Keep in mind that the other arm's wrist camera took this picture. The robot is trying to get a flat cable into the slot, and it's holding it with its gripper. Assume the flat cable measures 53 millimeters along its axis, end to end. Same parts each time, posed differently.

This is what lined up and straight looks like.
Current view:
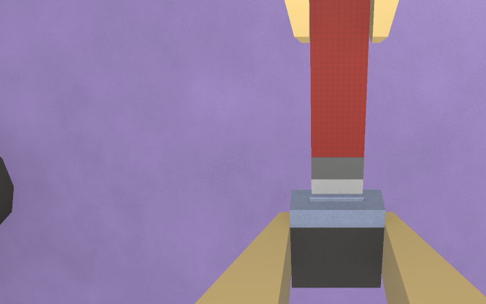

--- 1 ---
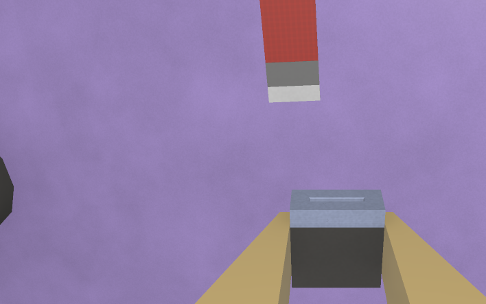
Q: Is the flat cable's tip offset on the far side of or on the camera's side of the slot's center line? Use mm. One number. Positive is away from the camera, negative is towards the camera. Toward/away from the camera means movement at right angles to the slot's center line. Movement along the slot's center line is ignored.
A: 10.6
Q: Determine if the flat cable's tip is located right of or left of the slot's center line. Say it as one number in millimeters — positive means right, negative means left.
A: -10.8

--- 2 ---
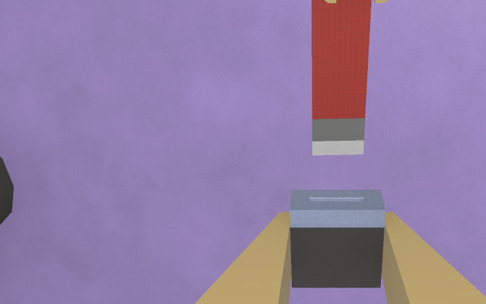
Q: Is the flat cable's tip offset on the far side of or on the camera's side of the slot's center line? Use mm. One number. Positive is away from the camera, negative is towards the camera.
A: 4.9
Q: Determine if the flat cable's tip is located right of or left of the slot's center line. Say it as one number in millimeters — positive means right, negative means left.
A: 0.0

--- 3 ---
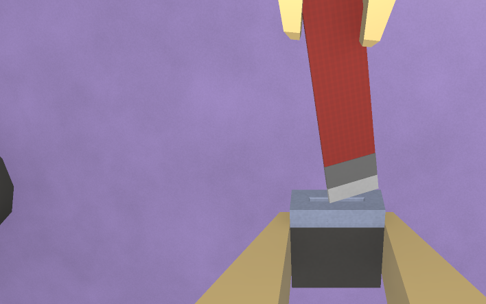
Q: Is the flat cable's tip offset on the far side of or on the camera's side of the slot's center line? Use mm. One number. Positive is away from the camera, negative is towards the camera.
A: -3.8
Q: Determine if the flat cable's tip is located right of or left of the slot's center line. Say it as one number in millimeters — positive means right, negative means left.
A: 4.2

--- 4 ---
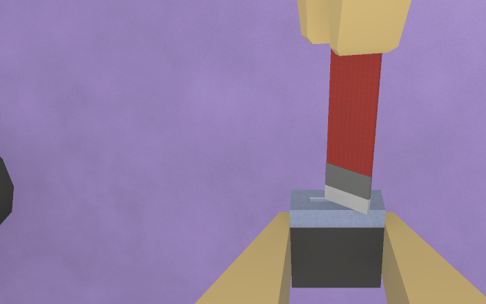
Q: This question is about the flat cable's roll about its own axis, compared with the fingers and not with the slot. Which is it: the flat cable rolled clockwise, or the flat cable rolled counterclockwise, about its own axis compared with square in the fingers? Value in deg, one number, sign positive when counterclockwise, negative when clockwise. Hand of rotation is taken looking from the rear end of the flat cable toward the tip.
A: 27
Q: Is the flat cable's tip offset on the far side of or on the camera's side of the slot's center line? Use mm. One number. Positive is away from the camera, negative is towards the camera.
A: -4.2
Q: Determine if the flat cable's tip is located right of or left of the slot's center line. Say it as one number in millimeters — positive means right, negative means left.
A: 2.4

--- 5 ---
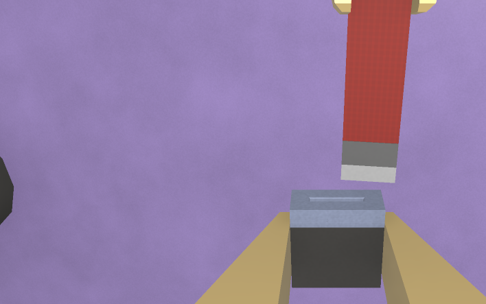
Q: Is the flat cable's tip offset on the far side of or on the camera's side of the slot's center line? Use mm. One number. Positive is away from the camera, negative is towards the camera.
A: -4.6
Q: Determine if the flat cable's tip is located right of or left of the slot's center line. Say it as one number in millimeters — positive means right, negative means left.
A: 7.6

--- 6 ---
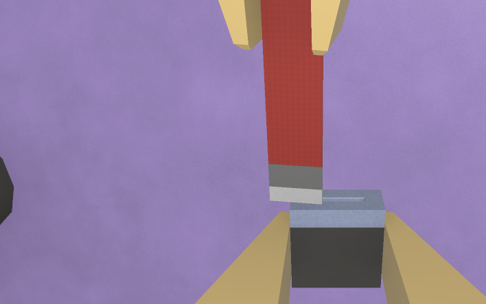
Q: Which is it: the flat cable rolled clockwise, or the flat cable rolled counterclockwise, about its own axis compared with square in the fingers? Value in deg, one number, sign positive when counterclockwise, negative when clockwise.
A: 5
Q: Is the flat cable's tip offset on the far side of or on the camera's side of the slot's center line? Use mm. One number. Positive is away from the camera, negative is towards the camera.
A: -4.9
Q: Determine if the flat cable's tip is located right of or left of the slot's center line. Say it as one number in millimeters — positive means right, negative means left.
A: -10.3

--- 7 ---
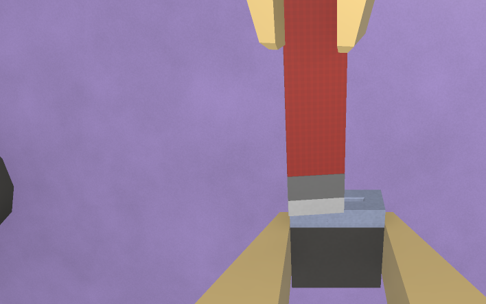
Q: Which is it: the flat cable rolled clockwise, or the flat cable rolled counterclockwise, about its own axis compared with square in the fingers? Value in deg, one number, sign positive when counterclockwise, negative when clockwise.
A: 21
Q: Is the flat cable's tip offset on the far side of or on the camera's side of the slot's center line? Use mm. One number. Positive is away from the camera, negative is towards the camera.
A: -12.7
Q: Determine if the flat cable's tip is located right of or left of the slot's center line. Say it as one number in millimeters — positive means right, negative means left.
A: -5.1
